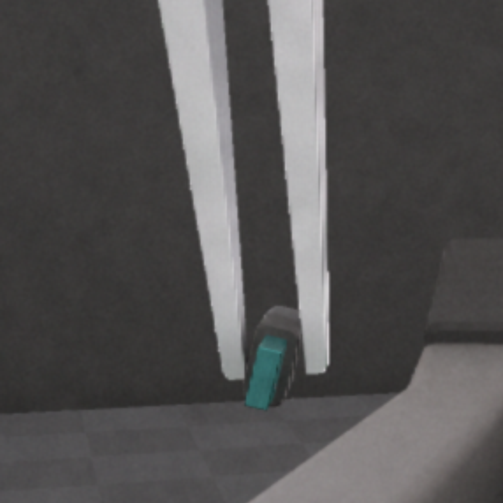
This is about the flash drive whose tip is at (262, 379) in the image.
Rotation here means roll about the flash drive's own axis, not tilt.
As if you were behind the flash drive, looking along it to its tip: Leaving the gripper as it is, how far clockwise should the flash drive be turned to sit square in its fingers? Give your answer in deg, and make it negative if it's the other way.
19

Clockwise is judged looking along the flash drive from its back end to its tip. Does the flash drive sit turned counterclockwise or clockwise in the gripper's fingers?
counterclockwise
